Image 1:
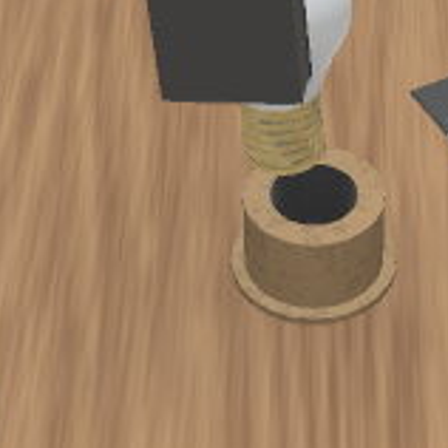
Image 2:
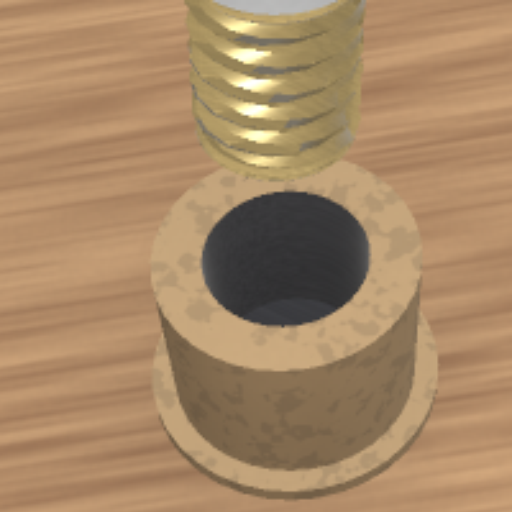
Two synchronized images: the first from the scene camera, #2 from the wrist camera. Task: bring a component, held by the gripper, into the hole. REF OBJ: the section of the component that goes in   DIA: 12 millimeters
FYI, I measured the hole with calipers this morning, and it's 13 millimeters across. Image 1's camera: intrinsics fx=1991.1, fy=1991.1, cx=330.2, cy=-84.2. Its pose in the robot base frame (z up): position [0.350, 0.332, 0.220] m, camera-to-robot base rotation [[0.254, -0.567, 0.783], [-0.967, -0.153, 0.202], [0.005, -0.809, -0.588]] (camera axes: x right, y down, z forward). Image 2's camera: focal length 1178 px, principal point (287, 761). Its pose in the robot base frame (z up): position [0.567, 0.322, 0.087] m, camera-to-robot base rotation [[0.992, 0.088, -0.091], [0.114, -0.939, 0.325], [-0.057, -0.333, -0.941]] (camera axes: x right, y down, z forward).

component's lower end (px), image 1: (285, 151)
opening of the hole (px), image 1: (313, 194)
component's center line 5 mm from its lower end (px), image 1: (282, 124)
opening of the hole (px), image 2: (285, 257)
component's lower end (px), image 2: (276, 128)
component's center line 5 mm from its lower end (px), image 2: (275, 60)
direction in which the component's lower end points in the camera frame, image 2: [0.00, 0.42, 0.91]
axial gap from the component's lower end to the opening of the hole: 8 mm
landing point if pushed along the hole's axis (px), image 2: (283, 215)
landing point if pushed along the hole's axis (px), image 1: (286, 192)
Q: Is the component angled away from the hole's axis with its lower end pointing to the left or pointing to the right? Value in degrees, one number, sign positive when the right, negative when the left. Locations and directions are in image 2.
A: -3.7
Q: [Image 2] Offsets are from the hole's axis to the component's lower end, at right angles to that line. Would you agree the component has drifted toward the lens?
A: No
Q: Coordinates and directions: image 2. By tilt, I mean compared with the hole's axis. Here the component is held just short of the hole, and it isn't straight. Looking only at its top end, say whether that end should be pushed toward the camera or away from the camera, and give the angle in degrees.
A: Toward the camera, 5.0°
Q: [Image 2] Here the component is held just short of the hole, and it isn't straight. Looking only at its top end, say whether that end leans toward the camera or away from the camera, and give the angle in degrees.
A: Away from the camera, 5.0°
